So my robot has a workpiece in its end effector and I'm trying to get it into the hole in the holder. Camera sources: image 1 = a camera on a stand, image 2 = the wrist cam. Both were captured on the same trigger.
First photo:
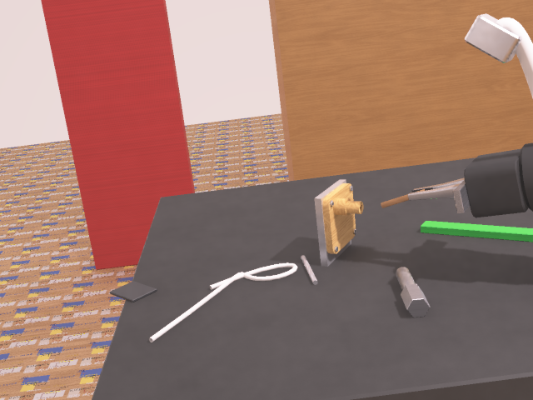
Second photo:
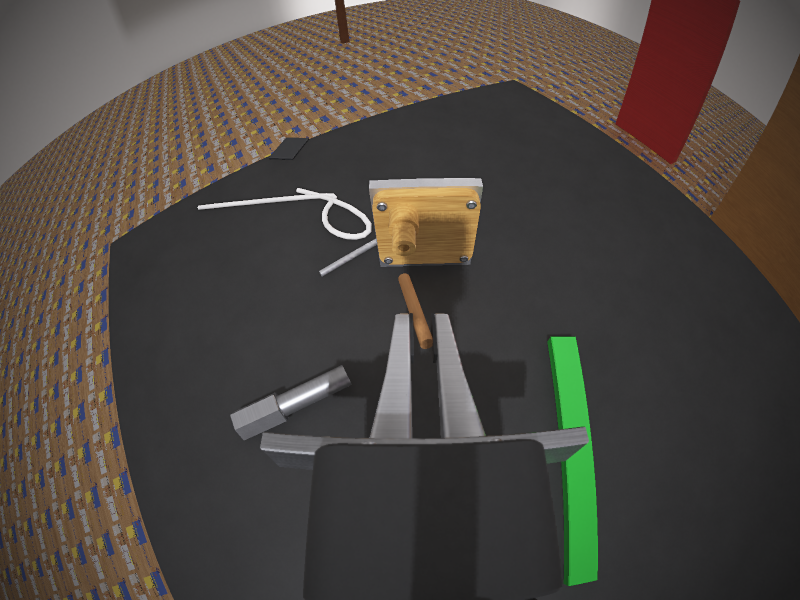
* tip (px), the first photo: (381, 205)
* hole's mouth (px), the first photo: (361, 207)
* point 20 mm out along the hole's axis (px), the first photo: (381, 208)
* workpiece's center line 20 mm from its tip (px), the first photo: (402, 199)
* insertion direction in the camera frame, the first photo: [-0.87, -0.04, 0.49]
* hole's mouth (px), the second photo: (403, 248)
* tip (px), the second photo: (403, 278)
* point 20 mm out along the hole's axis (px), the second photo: (404, 280)
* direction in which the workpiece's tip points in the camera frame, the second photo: [-0.20, -0.63, 0.75]
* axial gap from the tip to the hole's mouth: 20.8 mm
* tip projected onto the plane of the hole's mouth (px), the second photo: (403, 244)
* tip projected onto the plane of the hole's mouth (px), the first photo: (360, 204)
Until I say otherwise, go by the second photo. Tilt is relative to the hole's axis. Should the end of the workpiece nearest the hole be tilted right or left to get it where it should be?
right
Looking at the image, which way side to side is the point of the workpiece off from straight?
Left
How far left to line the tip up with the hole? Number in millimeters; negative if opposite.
-0.1
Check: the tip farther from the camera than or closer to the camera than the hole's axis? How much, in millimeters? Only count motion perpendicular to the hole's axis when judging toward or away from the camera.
closer, 3.2 mm
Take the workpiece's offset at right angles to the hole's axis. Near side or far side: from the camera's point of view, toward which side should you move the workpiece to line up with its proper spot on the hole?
Far side
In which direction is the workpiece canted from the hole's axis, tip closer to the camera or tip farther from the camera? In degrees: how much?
farther, 18 degrees
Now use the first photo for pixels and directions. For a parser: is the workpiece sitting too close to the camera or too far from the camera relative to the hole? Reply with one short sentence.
It is too close to the camera.
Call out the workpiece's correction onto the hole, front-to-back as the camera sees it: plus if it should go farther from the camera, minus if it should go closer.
+1.1 mm
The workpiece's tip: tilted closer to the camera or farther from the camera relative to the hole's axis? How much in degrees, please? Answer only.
closer, 6 degrees
